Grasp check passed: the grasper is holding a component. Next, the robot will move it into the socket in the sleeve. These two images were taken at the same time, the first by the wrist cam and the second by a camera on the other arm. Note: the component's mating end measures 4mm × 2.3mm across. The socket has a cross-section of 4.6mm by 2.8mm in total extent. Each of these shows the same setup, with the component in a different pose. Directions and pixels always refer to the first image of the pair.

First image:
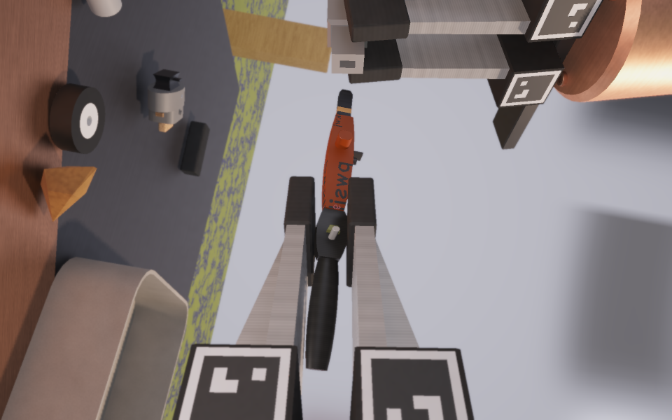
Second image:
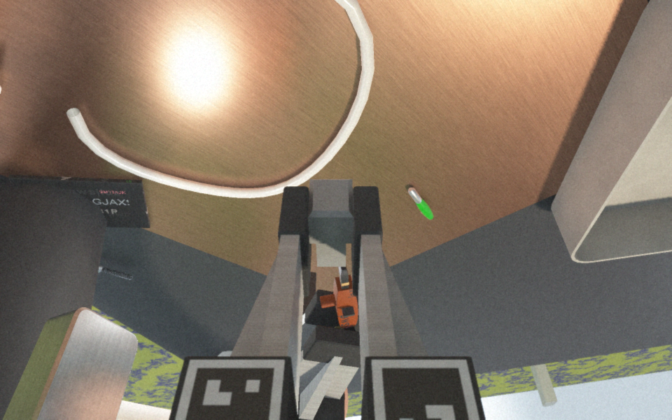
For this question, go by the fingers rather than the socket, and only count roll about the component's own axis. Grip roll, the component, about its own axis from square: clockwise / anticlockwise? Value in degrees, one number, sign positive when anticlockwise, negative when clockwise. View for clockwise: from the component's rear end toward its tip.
-10.4
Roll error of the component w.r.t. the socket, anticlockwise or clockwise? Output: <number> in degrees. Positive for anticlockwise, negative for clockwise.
-10.5
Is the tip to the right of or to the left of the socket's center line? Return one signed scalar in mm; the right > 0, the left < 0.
0
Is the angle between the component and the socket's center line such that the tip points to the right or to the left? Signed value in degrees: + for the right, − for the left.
4.5
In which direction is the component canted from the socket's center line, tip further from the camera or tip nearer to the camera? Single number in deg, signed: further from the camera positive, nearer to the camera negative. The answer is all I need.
-2.7

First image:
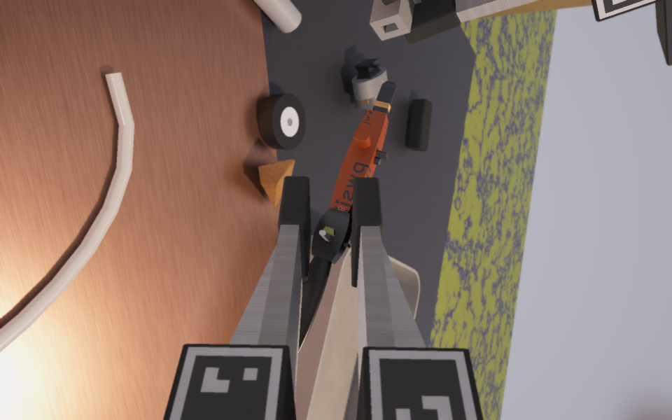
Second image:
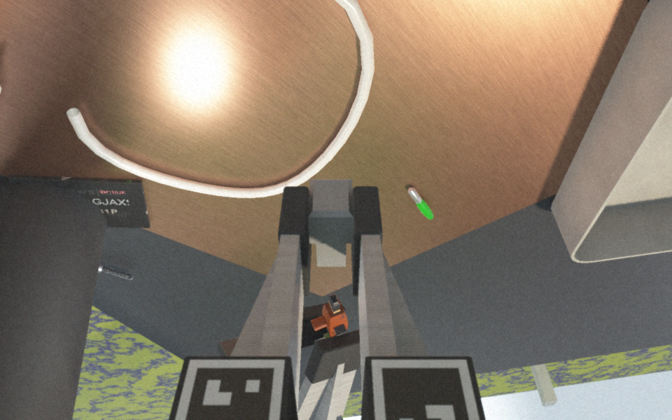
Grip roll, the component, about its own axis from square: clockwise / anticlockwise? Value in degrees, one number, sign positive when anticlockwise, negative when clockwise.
12.8
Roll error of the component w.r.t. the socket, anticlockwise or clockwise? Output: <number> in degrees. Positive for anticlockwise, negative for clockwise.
-22.7
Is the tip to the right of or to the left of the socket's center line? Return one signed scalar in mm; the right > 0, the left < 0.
3
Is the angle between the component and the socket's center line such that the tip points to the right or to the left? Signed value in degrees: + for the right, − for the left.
10.7
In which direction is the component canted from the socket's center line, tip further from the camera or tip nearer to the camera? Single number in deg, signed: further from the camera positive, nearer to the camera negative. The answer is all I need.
-7.9

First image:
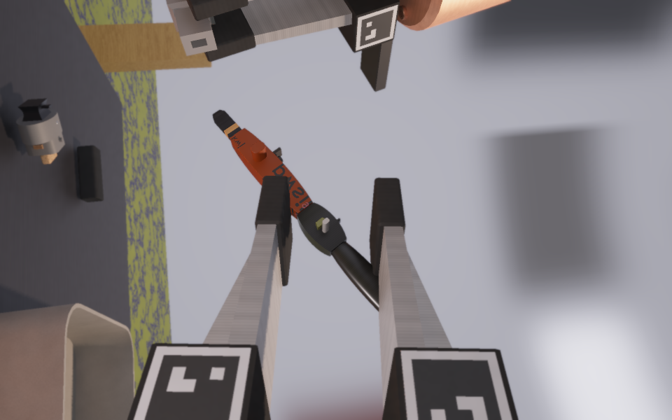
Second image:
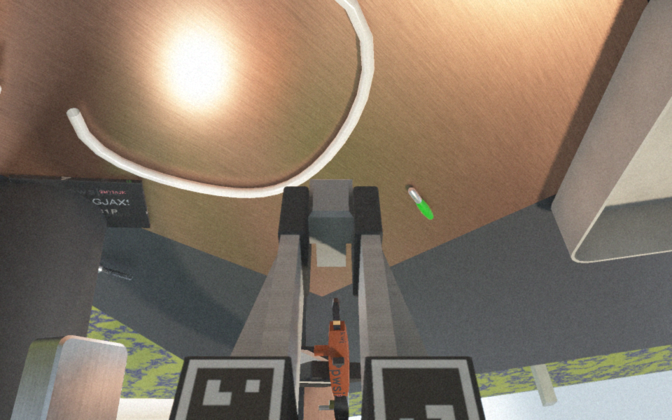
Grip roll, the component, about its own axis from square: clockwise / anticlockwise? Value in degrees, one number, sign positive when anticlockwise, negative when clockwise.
-2.3
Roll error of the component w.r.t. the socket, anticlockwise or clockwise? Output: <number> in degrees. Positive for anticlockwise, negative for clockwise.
0.0
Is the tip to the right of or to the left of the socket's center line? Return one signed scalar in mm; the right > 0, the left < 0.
0
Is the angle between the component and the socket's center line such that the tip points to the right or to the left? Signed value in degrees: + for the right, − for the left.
-24.1
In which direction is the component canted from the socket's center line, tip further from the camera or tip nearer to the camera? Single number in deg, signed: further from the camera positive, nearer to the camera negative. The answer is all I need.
-1.6
